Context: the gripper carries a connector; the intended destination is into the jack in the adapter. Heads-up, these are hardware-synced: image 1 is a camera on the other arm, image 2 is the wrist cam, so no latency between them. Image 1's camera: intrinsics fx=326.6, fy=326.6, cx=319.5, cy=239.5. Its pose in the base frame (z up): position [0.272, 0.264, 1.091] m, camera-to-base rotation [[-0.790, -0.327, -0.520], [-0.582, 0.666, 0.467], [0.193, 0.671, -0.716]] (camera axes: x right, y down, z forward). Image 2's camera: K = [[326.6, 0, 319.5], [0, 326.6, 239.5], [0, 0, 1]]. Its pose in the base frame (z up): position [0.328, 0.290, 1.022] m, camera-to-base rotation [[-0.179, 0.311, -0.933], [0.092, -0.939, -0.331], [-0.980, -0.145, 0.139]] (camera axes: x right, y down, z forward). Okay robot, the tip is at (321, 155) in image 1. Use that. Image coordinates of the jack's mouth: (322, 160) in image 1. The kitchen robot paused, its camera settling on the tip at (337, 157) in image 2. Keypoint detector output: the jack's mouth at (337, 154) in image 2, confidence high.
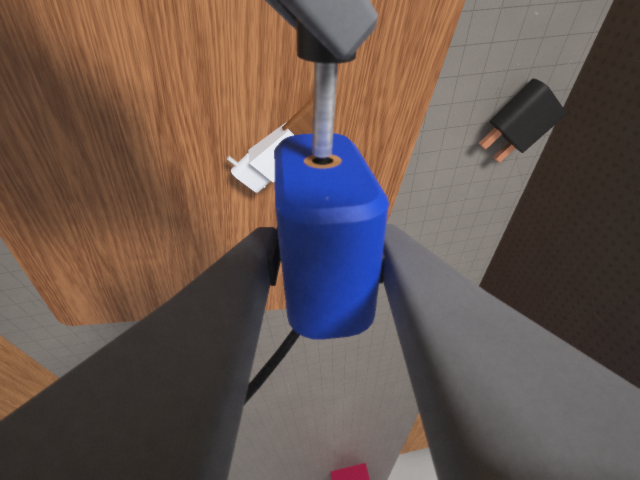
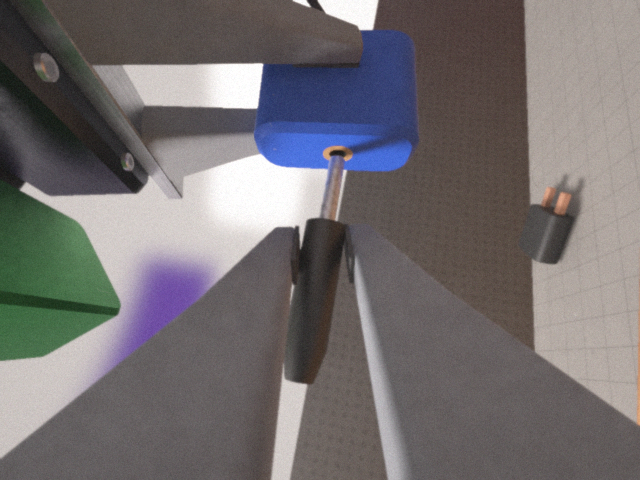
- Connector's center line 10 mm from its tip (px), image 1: (324, 104)
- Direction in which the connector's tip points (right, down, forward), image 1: [-0.04, 0.74, 0.67]
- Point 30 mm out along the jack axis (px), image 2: (333, 270)
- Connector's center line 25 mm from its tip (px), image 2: (321, 253)
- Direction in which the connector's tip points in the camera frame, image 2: [0.17, -0.95, 0.25]
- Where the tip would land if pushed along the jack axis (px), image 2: (337, 153)
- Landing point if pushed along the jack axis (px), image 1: (321, 160)

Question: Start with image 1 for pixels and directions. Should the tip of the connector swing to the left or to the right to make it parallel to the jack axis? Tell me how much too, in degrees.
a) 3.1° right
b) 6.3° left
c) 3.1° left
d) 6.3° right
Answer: a

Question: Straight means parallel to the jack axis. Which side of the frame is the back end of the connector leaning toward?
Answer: Right

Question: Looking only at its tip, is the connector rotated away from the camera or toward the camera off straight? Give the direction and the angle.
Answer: Away from the camera, 6.7°

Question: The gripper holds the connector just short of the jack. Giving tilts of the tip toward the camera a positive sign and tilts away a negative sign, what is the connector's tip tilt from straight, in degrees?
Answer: -6.7°

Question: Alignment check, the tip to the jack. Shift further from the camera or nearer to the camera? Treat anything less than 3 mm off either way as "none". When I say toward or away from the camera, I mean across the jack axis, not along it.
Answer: none

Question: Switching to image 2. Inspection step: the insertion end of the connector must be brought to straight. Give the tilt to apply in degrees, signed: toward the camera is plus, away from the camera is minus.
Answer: -2.2°

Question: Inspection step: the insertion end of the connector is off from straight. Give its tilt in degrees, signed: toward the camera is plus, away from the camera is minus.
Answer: 2.2°
